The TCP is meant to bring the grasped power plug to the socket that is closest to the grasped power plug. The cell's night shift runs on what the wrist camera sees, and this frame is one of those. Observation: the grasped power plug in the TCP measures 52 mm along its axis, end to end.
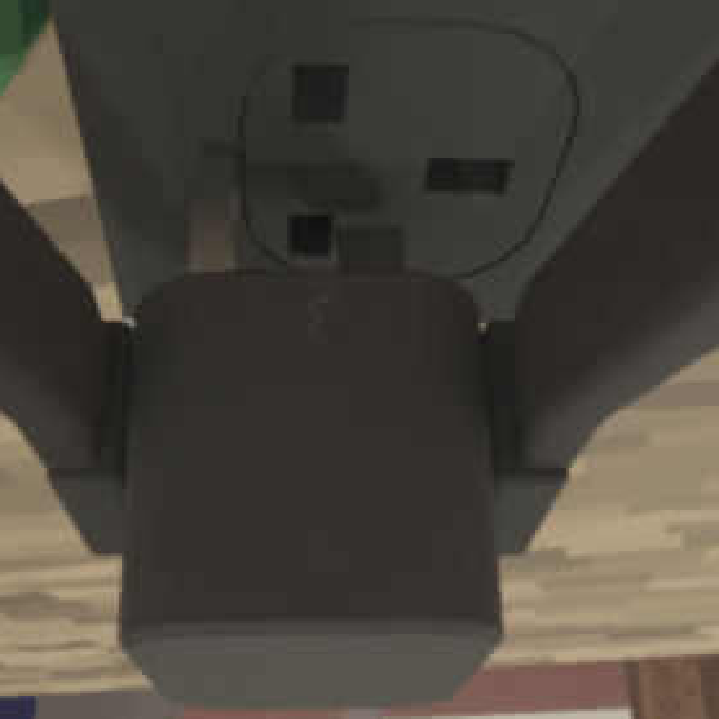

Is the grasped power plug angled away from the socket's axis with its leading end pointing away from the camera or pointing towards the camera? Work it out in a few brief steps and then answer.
Leading end at (304, 234)
50 mm back along its center line: (310, 655)
If it were straight, that would be at (304, 649)
The difference has a component of 6.9 px away from the camera
At about 2.59 px/mm, that's 6.9 / 2.59 = 2.7 mm
Its rear end leans asin(2.7 / 50) = 3° that way, so its leading end points towards the camera
So: towards

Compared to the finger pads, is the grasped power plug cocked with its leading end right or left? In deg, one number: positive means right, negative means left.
-1

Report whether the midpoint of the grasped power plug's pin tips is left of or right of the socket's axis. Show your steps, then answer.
Leading end at (304, 234), socket at (400, 174)
Gap along the axis ≈ 2.2 mm
Pushed straight in, it lands at (304, 218)
Its miss has a component of 96.2 px left
Scale that way ≈ 8.73 px/mm
Offset = 96.2 / 8.73 = 11.0 mm
So: left

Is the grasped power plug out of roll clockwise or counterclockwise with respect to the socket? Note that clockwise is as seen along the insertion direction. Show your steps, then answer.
Across its leading end, its midline runs from (206, 235) to (402, 233)
Matched to the socket, that would run from (206, 233) to (402, 235)
So it's rolled about 2° counterclockwise
So: counterclockwise

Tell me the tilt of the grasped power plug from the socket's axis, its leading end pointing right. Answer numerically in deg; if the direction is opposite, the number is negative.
-1

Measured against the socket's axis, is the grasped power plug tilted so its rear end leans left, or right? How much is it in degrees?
1° right

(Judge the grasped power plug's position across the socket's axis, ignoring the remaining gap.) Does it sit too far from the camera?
Yes.

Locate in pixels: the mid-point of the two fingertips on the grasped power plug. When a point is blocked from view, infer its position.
(307, 484)

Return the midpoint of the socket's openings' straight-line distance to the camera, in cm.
11.8 cm

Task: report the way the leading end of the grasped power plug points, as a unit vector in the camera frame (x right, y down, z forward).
[-0.01, -0.95, 0.32]

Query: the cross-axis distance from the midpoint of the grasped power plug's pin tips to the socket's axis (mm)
13.0

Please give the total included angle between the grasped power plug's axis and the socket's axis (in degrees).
3
